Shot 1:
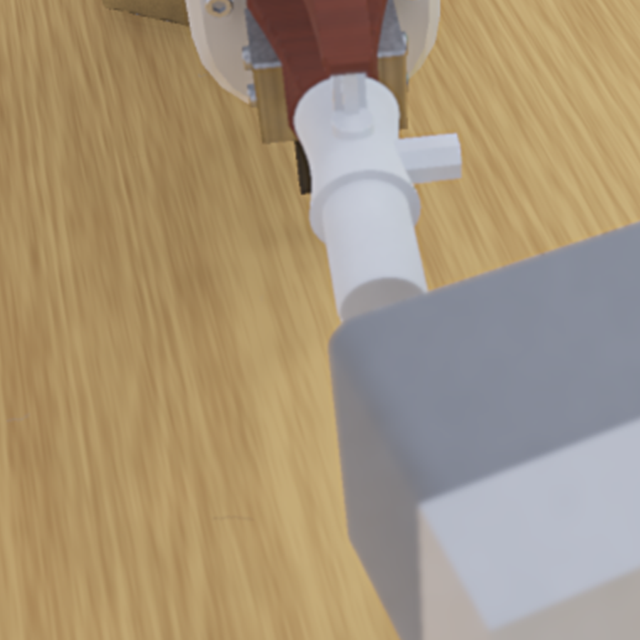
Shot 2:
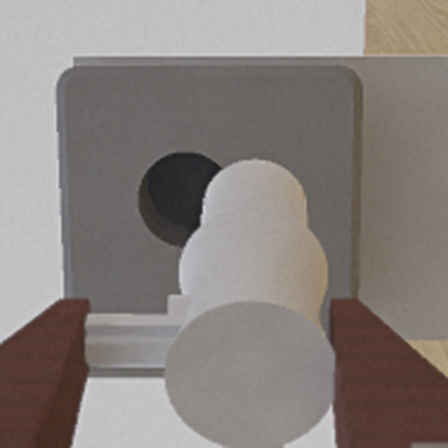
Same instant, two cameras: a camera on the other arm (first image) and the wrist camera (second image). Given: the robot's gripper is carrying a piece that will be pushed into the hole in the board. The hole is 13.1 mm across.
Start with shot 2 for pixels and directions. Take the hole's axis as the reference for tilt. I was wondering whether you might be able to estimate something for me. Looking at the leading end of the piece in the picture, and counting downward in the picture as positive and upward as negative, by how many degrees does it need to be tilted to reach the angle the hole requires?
+16°

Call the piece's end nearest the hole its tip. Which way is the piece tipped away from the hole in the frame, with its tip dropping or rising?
rising

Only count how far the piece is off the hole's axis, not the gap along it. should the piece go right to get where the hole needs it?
no

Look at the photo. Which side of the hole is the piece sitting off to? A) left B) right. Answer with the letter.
B

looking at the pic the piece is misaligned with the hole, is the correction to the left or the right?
to the left

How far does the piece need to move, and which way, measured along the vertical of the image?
2.1 mm toward the bottom

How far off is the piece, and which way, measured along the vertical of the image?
2.1 mm toward the top
